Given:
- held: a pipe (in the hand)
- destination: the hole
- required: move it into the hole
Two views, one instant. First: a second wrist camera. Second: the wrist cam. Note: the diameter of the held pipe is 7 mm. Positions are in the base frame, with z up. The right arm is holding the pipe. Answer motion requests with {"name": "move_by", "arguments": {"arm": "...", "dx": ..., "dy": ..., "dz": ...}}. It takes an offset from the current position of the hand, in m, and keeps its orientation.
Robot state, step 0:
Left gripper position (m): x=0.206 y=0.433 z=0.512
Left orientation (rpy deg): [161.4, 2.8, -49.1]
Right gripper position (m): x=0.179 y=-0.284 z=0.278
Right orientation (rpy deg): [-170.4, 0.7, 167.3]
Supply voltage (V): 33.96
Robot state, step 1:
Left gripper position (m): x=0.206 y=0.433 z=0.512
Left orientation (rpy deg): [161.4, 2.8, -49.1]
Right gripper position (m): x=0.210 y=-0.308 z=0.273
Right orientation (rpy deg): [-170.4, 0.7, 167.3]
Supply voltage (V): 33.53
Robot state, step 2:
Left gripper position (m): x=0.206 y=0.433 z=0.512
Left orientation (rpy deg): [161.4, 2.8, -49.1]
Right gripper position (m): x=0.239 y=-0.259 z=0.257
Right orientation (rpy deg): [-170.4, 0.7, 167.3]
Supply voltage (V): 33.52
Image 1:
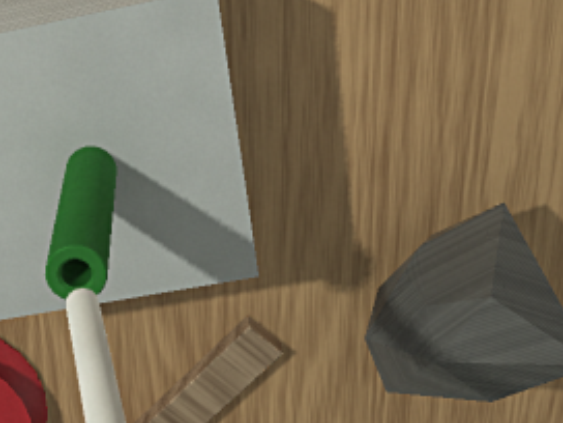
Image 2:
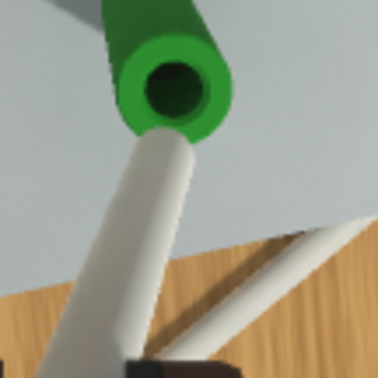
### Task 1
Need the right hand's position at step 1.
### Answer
x=0.210 y=-0.308 z=0.273
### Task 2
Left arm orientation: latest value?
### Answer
[161.4, 2.8, -49.1]
